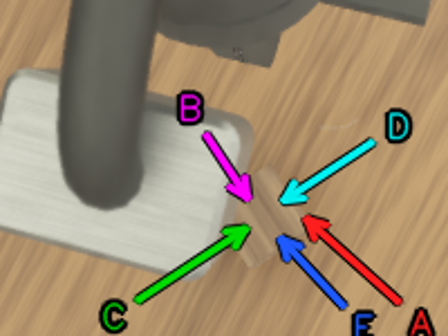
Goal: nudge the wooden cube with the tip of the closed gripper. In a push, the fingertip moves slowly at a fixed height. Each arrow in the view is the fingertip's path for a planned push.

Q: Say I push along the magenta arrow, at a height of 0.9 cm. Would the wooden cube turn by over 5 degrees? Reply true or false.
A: false

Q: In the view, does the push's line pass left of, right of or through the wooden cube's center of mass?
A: Through it

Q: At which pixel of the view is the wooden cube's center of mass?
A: [261, 217]
